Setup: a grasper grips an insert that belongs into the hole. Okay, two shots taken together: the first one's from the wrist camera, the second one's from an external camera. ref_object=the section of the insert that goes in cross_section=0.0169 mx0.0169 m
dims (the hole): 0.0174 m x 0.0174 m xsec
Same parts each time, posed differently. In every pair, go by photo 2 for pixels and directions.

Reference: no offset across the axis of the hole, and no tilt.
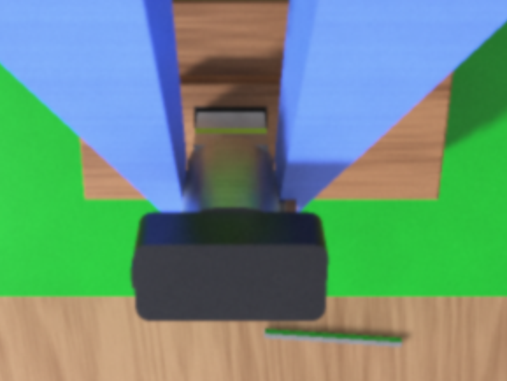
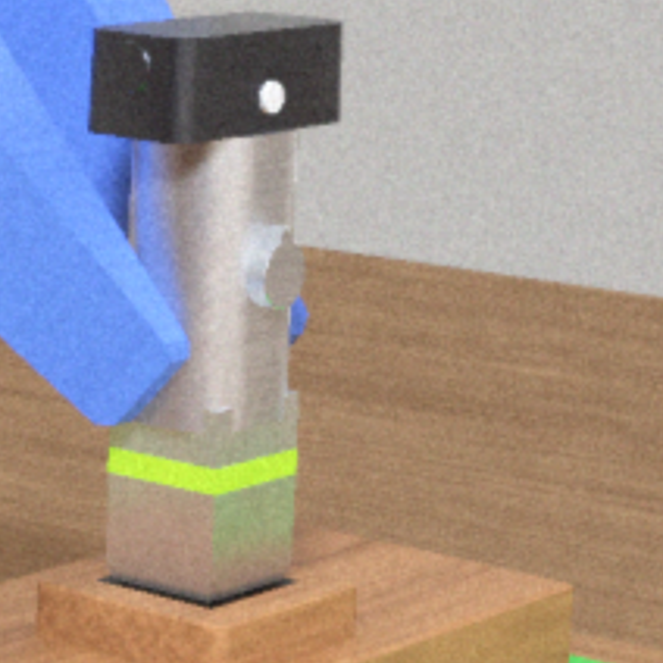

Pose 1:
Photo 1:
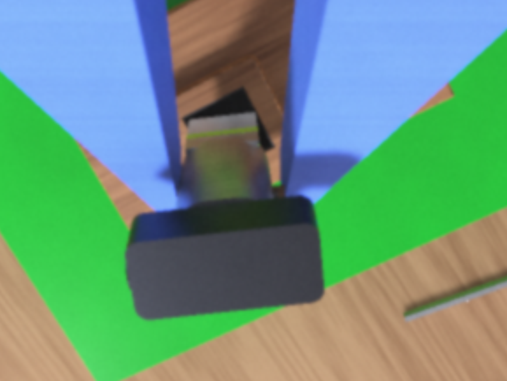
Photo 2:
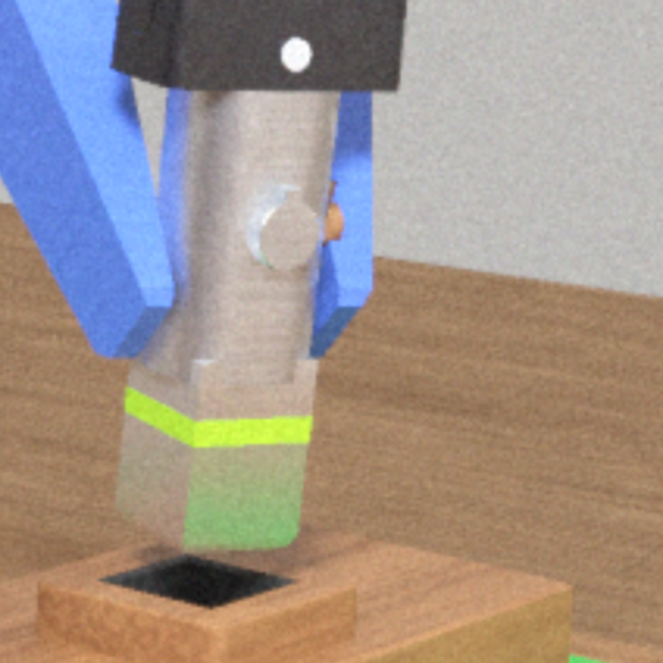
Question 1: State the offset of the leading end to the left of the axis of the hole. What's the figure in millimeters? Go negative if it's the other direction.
-0.5
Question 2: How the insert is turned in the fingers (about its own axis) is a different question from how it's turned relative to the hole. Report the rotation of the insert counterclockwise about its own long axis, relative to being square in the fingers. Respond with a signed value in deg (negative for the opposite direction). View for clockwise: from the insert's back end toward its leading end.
7
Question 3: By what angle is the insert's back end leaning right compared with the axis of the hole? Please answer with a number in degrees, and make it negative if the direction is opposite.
4
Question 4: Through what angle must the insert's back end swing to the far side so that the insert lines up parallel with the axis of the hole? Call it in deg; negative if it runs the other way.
2
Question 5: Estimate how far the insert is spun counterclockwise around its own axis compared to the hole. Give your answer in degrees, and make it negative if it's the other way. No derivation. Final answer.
-21
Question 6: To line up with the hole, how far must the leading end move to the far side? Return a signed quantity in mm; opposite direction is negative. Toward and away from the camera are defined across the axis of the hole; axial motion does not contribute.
1.7

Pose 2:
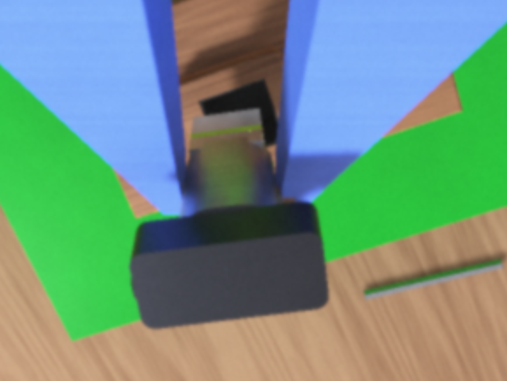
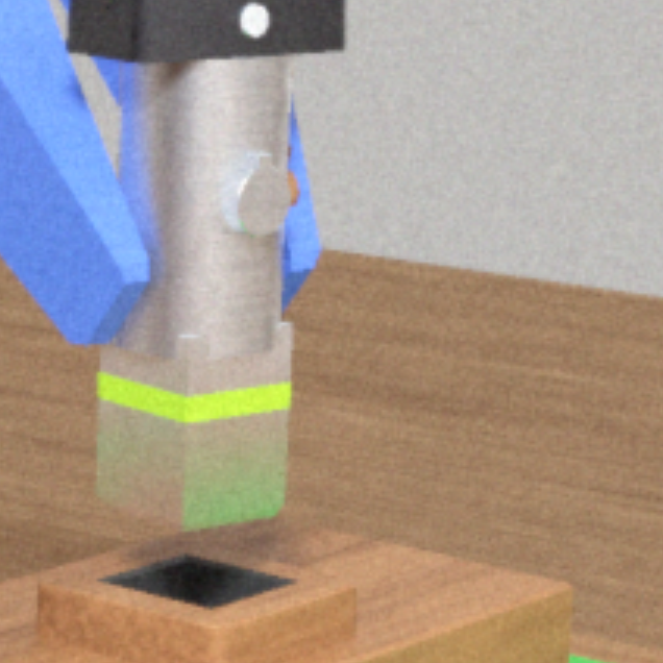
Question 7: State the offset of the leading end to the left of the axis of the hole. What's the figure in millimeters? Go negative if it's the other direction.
1.4
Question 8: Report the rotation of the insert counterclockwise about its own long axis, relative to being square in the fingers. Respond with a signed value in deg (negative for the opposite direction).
8
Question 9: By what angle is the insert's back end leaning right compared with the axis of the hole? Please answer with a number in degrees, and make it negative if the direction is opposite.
0
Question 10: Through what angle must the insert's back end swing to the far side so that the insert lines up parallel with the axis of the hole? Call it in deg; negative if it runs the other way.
0
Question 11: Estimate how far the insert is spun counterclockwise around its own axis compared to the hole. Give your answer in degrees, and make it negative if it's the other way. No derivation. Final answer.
-12
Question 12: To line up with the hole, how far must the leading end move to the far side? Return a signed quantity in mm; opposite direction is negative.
3.6

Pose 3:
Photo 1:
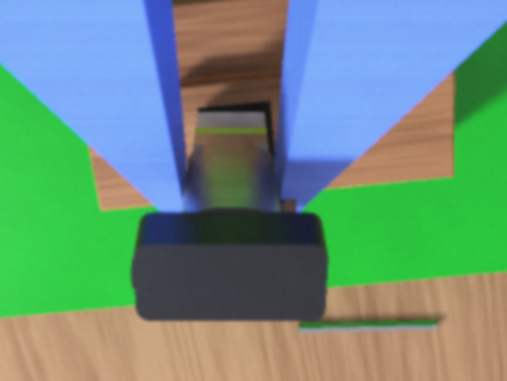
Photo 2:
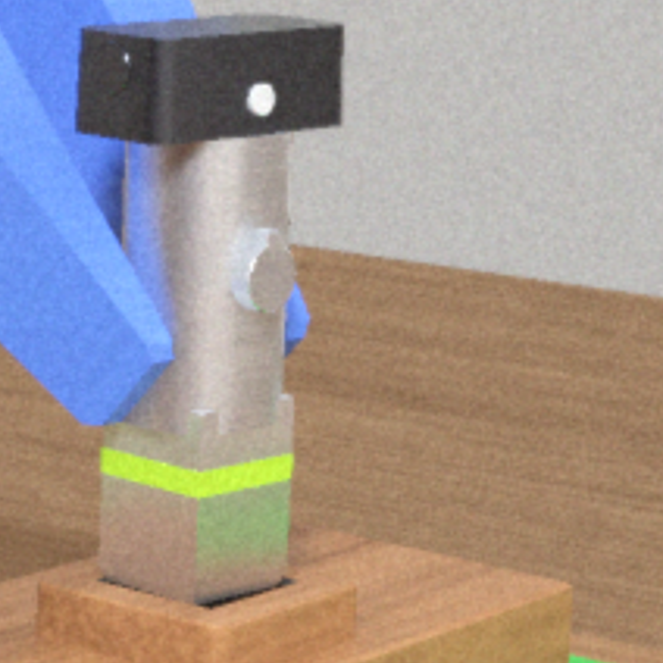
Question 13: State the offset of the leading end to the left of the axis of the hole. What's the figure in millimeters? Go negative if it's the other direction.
0.8
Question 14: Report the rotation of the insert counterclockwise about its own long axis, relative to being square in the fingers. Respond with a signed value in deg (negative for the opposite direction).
0
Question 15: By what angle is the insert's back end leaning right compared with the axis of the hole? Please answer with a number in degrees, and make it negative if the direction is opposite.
0
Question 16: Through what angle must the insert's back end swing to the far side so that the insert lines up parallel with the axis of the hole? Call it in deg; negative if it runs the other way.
0
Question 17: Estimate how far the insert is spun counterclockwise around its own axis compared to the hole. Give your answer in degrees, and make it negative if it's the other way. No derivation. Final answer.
-6
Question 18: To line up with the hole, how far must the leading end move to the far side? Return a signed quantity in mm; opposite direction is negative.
1.7
